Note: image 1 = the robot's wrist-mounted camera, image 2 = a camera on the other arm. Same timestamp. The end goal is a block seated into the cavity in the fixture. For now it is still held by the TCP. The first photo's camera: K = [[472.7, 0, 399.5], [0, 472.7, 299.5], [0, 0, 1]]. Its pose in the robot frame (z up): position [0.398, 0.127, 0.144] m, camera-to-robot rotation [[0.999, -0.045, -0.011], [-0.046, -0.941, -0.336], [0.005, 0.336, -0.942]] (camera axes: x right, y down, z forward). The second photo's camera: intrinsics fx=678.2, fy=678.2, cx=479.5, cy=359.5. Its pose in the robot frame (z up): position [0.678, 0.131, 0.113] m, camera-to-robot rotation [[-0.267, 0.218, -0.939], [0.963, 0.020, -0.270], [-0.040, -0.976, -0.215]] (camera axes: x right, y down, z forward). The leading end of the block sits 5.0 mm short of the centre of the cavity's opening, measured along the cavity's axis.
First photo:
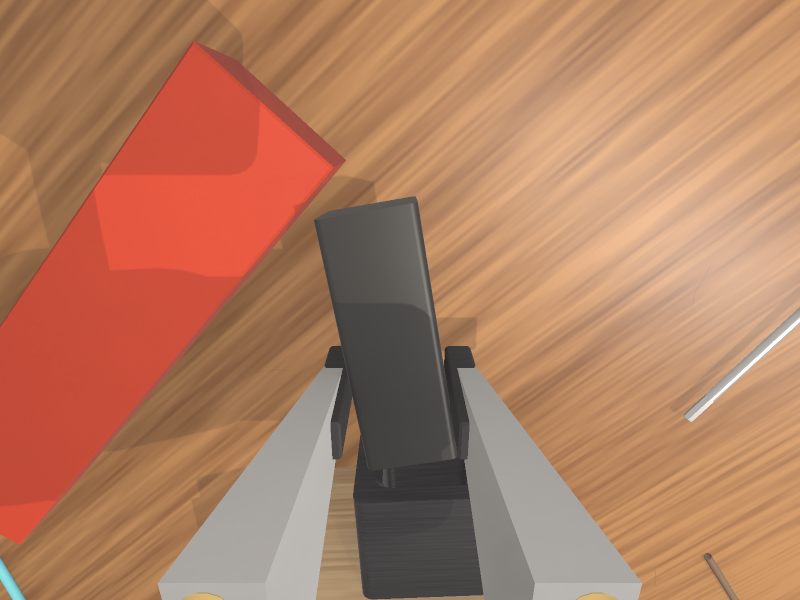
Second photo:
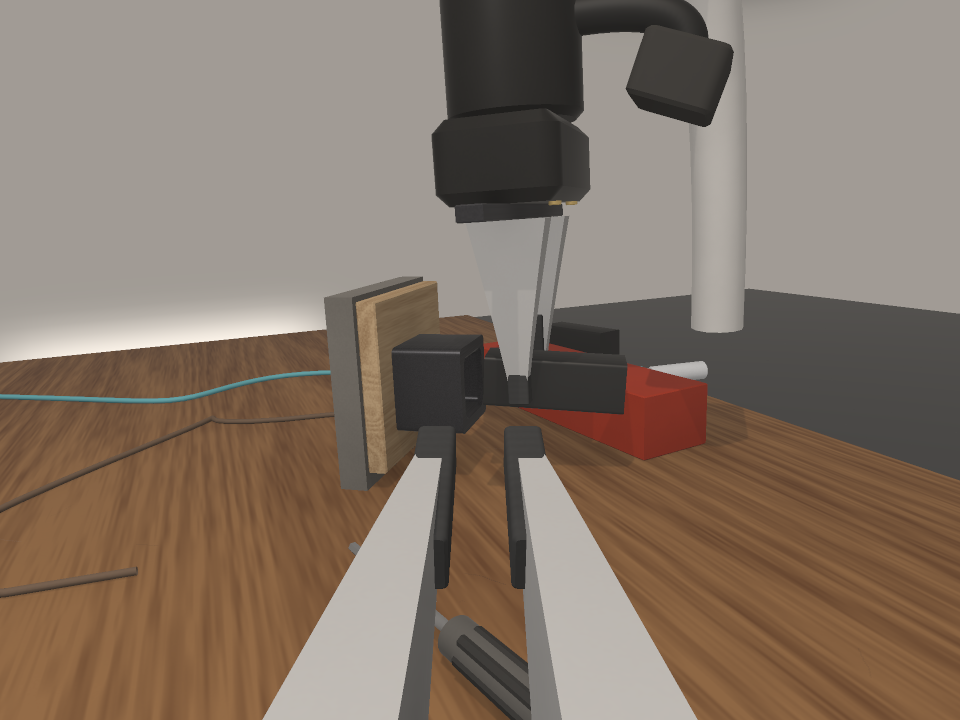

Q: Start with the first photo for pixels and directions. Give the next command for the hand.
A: Swing the block's tail end 7 degrees right and 4 degrees toward the camera, pivoting on its tip. Shift the block 3.9 mm right and 2.4 mm away from the camera. Then slide it straight in.

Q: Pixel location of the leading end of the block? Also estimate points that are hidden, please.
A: x=412, y=439

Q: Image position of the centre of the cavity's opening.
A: x=427, y=449

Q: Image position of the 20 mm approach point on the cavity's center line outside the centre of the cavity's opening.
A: x=425, y=382

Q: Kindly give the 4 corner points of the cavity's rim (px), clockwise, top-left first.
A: x=384, y=425, x=465, y=421, x=479, y=478, x=381, y=482

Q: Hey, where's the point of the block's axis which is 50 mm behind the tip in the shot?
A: x=376, y=248

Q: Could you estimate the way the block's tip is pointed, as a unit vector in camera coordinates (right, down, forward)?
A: [0.17, 0.95, 0.27]

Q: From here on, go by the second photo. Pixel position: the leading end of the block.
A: x=487, y=375

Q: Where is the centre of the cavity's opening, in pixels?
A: x=473, y=382

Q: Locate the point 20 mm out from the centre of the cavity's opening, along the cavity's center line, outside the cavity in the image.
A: x=518, y=383

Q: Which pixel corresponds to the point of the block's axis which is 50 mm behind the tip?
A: x=601, y=382

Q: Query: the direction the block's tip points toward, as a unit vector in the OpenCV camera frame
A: [-0.99, -0.06, 0.14]

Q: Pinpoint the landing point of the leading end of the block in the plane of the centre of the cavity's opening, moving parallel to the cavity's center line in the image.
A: x=476, y=375

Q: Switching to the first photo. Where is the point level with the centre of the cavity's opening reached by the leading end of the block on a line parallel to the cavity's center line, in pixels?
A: x=412, y=455
